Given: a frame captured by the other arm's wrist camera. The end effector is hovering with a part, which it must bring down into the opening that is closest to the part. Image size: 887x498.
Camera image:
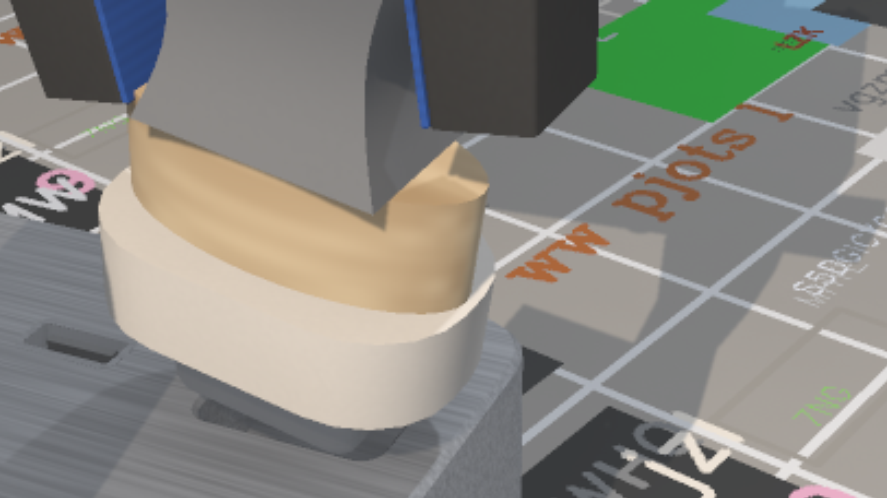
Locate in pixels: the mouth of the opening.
(309, 402)

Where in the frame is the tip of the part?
(290, 388)

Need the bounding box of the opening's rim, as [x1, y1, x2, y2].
[188, 348, 430, 462]

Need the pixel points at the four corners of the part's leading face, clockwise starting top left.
(174, 382), (240, 323), (404, 394), (345, 459)

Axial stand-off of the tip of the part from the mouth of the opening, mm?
2.0 mm

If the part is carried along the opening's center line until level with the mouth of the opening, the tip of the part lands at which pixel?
(292, 403)

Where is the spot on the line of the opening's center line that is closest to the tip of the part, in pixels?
(307, 386)

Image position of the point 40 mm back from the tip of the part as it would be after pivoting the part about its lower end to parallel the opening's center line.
(240, 12)

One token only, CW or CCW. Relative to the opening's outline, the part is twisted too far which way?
CW

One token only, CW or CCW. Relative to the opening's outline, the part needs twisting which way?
CCW

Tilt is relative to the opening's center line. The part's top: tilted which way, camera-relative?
Toward the camera.

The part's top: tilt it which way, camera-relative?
Away from the camera.

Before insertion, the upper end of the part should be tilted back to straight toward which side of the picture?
Left

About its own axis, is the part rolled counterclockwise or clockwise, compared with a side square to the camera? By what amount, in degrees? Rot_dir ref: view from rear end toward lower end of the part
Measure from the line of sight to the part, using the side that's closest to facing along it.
clockwise, 30 deg
